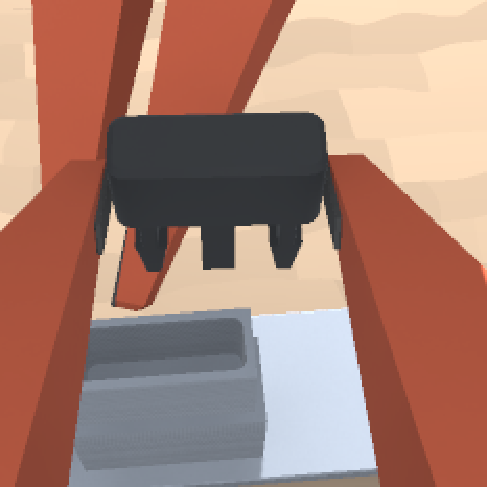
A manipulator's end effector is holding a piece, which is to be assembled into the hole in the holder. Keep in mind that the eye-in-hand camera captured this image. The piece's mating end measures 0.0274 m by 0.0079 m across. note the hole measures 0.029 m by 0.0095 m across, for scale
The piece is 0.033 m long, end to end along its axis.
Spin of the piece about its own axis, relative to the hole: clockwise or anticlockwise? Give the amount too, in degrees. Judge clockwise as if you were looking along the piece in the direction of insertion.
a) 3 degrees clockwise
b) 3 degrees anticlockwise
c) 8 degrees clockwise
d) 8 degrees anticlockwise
a

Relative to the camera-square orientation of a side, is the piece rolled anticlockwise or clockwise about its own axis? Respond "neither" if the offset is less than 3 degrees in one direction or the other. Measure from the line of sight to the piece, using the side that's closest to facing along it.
neither

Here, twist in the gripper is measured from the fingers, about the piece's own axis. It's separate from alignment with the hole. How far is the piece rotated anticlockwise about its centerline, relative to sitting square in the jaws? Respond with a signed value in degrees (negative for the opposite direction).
0

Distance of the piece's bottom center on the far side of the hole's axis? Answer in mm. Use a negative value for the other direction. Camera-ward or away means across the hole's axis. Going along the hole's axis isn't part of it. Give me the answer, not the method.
14

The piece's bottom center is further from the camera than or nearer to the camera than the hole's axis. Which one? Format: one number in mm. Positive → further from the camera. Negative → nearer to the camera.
14
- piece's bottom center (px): (218, 249)
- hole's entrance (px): (159, 348)
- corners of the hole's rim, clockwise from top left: (74, 329), (242, 316), (247, 368), (74, 382)
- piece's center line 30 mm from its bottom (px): (216, 152)
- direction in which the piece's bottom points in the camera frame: [0.02, 0.56, 0.83]
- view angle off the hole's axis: 22 degrees
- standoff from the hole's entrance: 8 mm
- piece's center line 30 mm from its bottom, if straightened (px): (216, 152)
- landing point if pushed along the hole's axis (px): (218, 270)
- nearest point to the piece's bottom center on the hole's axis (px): (156, 329)
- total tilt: 0 degrees
